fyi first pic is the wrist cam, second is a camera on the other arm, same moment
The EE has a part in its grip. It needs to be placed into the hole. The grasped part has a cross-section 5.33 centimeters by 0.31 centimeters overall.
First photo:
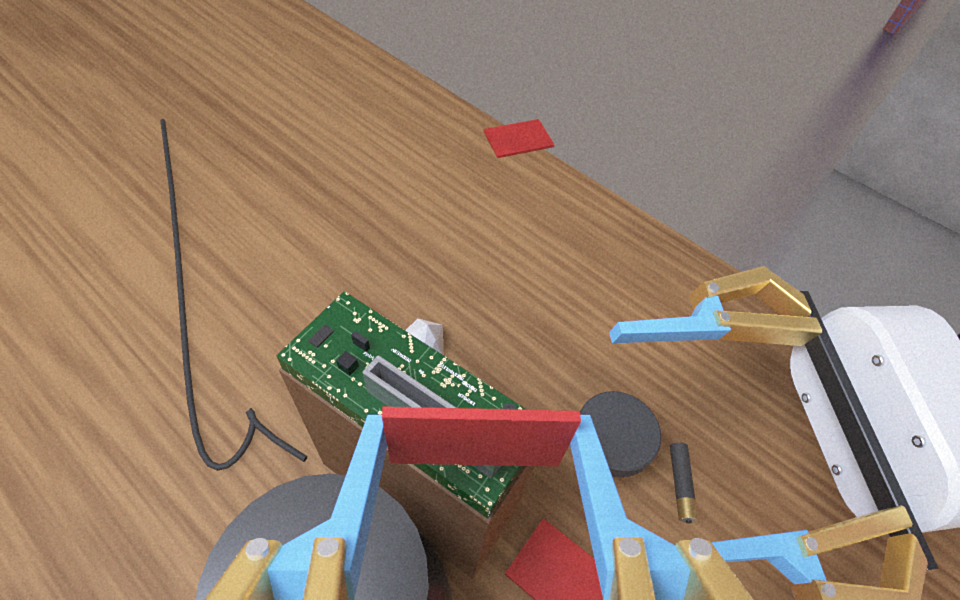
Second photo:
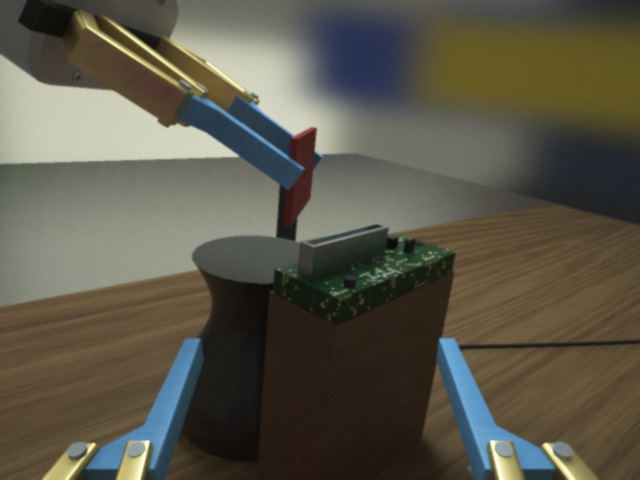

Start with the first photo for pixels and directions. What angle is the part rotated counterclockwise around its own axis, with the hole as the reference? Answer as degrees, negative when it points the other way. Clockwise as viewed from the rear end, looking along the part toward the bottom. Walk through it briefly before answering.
Across its bottom, its midline runs from [391, 458] to [558, 461]
Matched to the hole, that would run from [409, 414] to [546, 510]
So it's rolled about 35° counterclockwise
Final answer: 35
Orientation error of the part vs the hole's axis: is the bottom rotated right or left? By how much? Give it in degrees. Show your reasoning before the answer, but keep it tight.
Bottom at [475, 460]
30 mm back along its center line: [480, 423]
If it were straight, that would be at [480, 423]
The difference has a component of 0.0 px right
At about 3.61 px/mm, that's 0.0 / 3.61 = 0.0 mm
Its rear end leans asin(0.0 / 30) = 0° that way
Final answer: 0°
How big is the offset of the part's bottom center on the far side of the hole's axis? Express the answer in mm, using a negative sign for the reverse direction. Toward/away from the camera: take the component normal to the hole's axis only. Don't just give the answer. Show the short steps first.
The first photo: bottom at [475, 460], hole at [433, 407]
The second photo: bottom at [298, 211], hole at [347, 233]
Let g be the gap along the axis, d the offset away from the first photo's camera, and s the offset to the right in the first photo
s ≈ 15.0 mm
In the first photo it looks -17.1 mm out along the axis: 0.41 g + 0.91 d - 0.08 s = -17.1
In the second photo it looks 7.7 mm out along the axis: 0.96 g - 0.02 d - 0.3 s = 7.7
Solving: g = 12.2 mm, d = -23.0 mm
Final answer: -23.0
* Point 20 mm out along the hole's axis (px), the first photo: [433, 381]
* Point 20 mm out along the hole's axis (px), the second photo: [352, 194]
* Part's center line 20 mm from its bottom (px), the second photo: [302, 168]
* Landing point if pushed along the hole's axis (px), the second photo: [296, 235]
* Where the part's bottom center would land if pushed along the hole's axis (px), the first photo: [473, 472]
